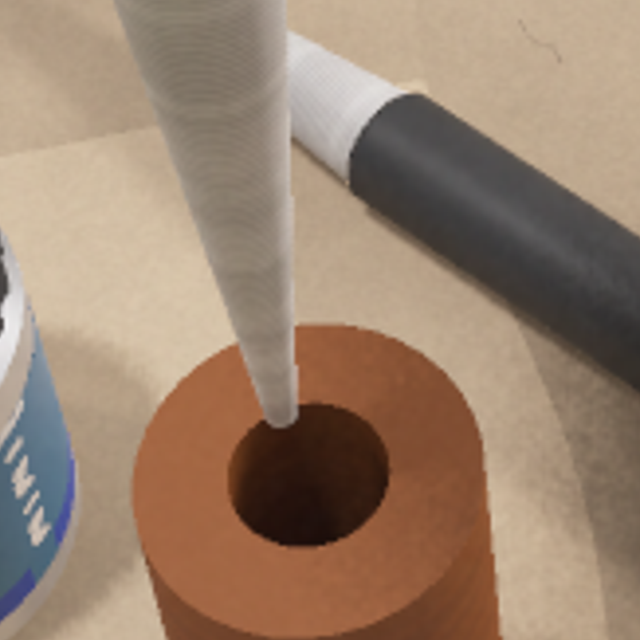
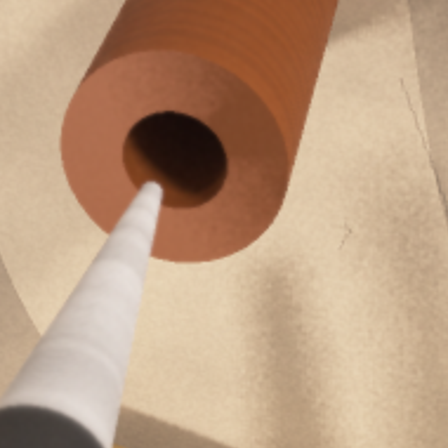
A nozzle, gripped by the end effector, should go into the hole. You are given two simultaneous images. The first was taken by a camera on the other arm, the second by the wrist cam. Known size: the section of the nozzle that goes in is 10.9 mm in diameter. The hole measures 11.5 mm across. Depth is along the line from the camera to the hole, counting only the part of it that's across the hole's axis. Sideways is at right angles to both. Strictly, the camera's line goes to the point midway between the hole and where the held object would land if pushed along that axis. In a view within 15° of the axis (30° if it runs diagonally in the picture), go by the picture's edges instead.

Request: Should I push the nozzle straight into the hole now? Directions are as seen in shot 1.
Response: Not yet. Shift the nozzle 1.1 mm right. Then push it straight in.
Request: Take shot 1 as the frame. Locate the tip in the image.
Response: [280, 413]
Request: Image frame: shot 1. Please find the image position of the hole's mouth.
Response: [308, 474]
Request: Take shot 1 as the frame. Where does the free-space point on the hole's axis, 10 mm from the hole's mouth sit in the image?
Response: [294, 397]
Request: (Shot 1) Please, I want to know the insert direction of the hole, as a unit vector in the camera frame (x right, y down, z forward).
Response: [0.05, 0.70, 0.72]
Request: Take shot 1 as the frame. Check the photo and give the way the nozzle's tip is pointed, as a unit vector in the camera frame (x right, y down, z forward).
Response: [0.05, 0.70, 0.72]
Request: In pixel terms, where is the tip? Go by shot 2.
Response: [151, 191]
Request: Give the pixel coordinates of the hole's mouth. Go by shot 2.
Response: [175, 160]
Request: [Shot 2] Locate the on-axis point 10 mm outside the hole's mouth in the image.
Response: [159, 200]
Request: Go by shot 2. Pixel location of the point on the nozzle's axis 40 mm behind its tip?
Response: [70, 389]
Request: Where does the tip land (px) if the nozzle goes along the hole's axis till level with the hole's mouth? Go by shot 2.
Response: [164, 160]
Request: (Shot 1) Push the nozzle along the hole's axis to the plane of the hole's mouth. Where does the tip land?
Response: [292, 473]
